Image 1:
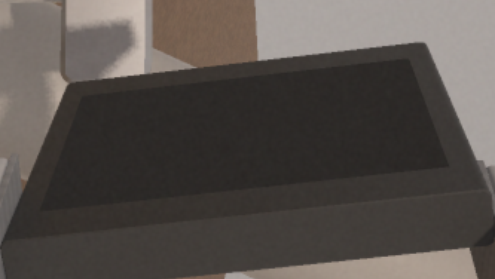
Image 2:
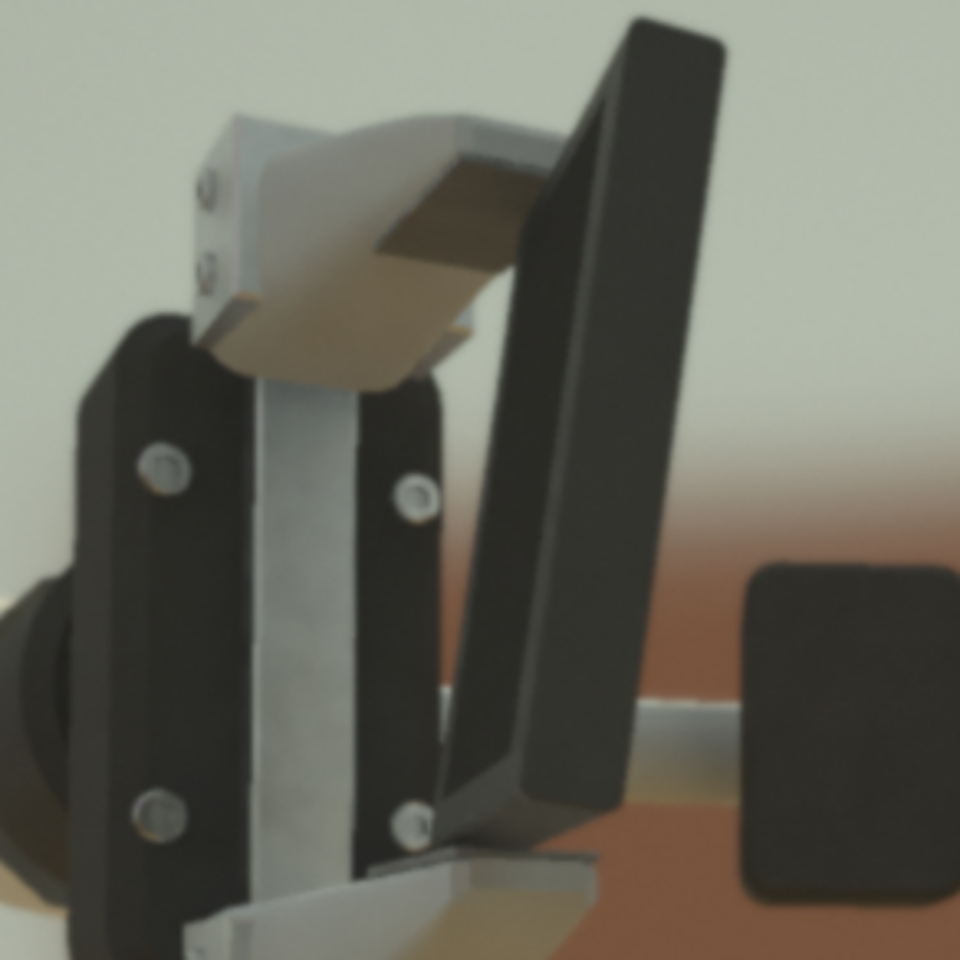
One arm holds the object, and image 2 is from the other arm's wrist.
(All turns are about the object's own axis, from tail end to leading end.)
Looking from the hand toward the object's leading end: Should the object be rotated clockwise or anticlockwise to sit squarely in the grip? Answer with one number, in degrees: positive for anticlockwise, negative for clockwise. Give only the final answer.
-8
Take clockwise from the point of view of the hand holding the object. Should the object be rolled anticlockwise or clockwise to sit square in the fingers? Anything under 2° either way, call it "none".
Clockwise
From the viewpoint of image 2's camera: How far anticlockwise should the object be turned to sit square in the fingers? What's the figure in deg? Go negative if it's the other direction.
8
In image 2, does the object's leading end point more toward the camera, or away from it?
Toward
